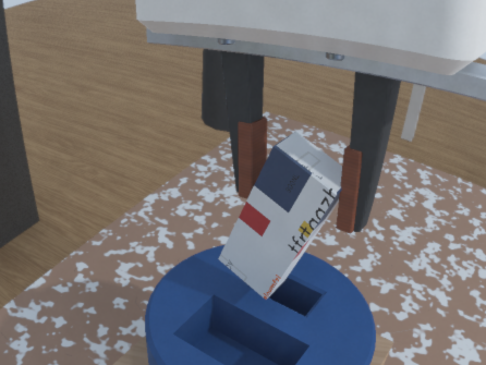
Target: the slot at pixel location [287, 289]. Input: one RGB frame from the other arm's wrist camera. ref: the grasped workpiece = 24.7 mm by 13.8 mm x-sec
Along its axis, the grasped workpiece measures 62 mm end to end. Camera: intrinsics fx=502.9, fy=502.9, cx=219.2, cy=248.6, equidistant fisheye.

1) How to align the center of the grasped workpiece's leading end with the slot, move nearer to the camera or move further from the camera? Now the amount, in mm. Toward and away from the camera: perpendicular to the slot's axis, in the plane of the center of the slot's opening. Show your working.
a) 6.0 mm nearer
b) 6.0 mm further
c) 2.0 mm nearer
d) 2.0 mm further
Lower end at (251, 270), slot at (287, 289)
Gap along the axis ≈ 13.0 mm
Pushed straight in, it lands at (248, 293)
Its miss has a component of 10.0 px nearer to the camera
Scale that way ≈ 1.67 px/mm
Offset = 10.0 / 1.67 = 6.0 mm
Answer: b
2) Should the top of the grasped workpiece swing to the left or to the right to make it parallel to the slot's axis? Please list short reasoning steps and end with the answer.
Lower end at (251, 270)
50 mm back along its center line: (301, 185)
If it were straight, that would be at (263, 161)
The difference has a component of 41.3 px to the right
At about 3.0 px/mm, that's 41.3 / 3.0 = 13.8 mm
Its top leans asin(13.8 / 50) = 16° that way, so its lower end points to the left
Answer: Left
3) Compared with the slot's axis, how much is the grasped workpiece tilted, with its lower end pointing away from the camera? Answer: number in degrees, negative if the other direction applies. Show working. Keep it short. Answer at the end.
If it were straight, the grasped workpiece would be seen about 48° from end-on
It's seen about 40° from end-on
Its top leans 48 - 40 = 8° nearer to the camera, so its lower end points further from the camera
Answer: +8
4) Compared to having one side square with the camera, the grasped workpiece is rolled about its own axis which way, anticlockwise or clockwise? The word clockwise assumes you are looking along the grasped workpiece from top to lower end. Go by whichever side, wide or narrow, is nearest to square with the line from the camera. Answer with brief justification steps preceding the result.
Across its lower end, its midline runs from (229, 251) to (273, 289)
Square to the camera, that would run from (226, 255) to (276, 285)
So it's rolled about 13° clockwise
Answer: Clockwise
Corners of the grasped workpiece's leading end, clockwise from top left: (219, 260), (238, 244), (282, 281), (265, 298)
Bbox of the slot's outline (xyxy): [250, 266, 323, 314]
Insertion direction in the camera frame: [-0.04, 0.76, 0.64]
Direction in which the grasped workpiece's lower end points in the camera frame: [-0.28, 0.59, 0.76]
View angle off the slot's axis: 46 degrees
